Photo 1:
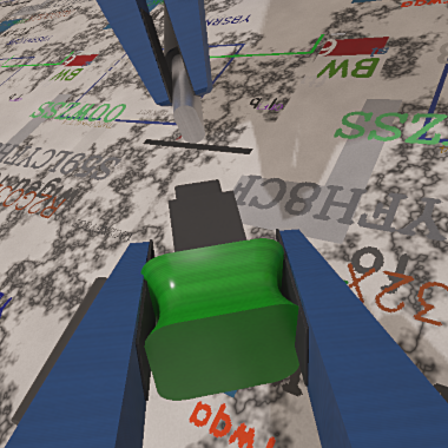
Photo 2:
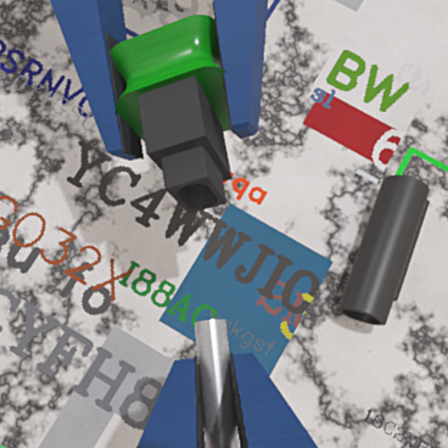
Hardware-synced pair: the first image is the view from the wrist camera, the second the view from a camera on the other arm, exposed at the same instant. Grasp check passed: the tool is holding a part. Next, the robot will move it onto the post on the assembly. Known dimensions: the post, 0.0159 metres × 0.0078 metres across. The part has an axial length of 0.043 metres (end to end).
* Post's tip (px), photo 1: (189, 124)
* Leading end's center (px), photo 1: (199, 207)
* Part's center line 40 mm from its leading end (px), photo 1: (225, 342)
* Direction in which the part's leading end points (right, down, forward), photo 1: [-0.17, -0.62, 0.76]
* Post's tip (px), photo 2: (210, 323)
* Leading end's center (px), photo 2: (197, 196)
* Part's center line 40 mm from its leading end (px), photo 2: (177, 74)
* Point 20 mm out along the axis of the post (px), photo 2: (202, 247)
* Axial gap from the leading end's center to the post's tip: 35.5 mm
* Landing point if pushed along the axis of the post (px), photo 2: (210, 324)
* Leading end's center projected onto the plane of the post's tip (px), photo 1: (193, 133)

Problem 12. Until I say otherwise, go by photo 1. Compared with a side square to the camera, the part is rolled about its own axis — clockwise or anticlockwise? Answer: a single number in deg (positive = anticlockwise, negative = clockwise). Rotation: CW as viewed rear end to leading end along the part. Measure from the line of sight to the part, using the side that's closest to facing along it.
-4

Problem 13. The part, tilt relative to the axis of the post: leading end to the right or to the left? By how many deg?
Left, 5 degrees

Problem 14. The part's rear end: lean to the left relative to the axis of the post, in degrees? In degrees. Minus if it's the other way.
-5

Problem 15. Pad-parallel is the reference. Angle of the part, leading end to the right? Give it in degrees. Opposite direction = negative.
-6

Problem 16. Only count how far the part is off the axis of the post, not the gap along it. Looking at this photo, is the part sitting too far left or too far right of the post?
It's sitting too far right.

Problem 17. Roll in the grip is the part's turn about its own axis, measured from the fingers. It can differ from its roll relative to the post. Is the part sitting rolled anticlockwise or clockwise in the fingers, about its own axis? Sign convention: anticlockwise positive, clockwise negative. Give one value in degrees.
0

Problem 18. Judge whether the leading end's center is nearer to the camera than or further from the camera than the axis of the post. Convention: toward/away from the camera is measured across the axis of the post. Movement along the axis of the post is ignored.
Further

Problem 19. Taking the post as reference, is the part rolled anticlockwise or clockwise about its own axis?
Clockwise

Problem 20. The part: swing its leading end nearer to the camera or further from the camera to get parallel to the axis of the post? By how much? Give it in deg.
Further, 3 degrees

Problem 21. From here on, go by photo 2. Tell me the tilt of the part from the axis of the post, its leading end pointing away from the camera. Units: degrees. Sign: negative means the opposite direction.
-4

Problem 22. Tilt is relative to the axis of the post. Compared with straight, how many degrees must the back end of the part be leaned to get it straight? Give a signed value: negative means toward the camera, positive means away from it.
-4°
